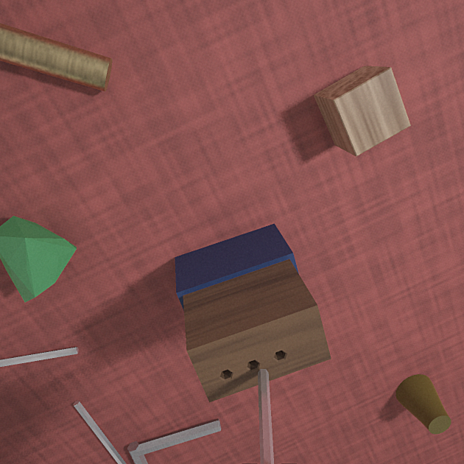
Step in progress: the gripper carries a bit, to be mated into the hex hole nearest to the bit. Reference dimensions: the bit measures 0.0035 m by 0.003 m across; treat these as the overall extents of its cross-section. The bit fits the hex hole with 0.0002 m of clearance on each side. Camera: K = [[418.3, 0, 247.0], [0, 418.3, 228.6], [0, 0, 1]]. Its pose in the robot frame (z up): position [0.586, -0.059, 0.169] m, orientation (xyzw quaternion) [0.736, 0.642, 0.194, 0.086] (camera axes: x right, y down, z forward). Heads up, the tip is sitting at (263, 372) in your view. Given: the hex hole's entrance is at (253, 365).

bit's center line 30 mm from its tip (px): (267, 459)
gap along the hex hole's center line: 2 mm
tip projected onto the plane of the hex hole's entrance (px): (261, 367)
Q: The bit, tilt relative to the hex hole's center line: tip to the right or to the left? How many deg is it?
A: right, 10 degrees
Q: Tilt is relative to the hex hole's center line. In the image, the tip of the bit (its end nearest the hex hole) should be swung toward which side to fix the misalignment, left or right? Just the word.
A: left
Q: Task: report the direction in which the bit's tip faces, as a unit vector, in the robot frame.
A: [-0.03, 0.18, -0.98]
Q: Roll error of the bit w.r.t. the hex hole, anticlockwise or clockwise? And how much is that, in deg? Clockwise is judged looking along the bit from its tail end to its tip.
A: Unclear from this view: somewhere between 24 degrees clockwise and 5 degrees anticlockwise. I'd look again from closer, or from another side.
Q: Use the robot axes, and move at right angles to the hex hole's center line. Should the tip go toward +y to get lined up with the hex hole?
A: no
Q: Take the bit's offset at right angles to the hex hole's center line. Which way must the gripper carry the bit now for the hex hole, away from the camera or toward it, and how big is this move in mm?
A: Toward the camera, 2 mm.
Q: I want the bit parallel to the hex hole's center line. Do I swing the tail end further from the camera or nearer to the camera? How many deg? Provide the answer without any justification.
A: nearer, 1 degree
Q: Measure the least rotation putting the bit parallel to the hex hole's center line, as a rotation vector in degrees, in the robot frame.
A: [-10, -2, 0]
